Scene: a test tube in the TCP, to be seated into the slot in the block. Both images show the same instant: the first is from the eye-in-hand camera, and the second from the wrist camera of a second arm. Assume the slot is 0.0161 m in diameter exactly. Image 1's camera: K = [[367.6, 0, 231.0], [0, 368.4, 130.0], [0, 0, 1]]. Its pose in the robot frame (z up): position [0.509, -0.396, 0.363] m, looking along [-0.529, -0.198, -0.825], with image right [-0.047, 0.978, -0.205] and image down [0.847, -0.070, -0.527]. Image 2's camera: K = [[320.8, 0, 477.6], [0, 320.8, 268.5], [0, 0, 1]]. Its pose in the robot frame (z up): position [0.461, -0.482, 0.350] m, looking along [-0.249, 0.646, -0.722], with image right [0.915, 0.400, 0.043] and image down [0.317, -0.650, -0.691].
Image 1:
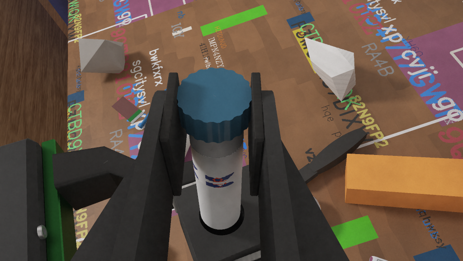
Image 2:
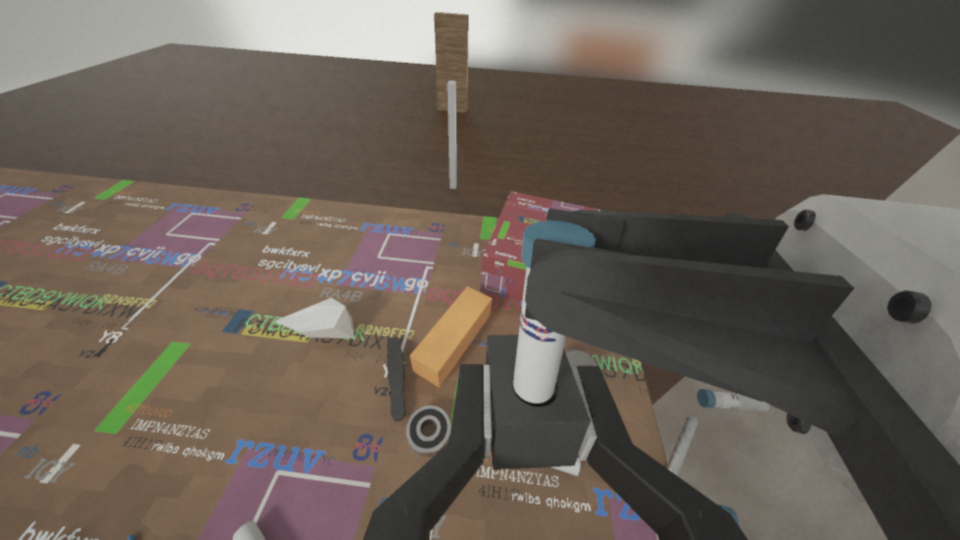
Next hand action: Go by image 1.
It's lined up and straight, so push it straight in.
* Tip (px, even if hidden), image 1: x=220, y=211
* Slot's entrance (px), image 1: x=221, y=213
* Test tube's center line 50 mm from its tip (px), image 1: x=215, y=121
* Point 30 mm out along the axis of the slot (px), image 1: x=219, y=167
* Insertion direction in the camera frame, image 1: [0.00, 0.62, 0.78]
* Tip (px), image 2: x=533, y=386
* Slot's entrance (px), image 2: x=535, y=386
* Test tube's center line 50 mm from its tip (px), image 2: x=553, y=267
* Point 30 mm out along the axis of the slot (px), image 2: x=546, y=323
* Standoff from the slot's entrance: 0.1 mm
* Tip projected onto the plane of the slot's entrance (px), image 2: x=533, y=386
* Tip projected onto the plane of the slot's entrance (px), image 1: x=220, y=212
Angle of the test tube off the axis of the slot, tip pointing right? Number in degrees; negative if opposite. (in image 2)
0
